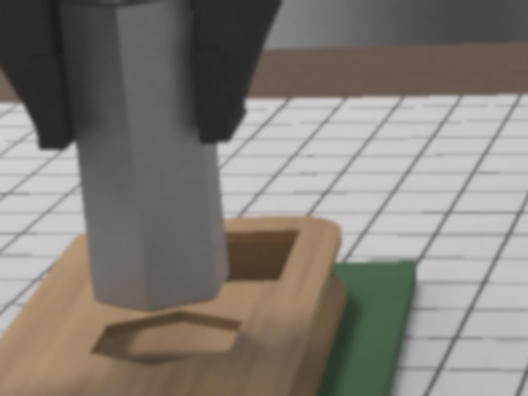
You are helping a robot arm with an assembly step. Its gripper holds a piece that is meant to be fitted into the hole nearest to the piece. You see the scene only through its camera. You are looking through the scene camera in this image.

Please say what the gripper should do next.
It's lined up and straight, so slide it straight in.
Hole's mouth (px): [166, 336]
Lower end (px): [162, 291]
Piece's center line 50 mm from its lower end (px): [135, 30]
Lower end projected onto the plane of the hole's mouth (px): [167, 335]
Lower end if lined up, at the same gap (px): [161, 292]
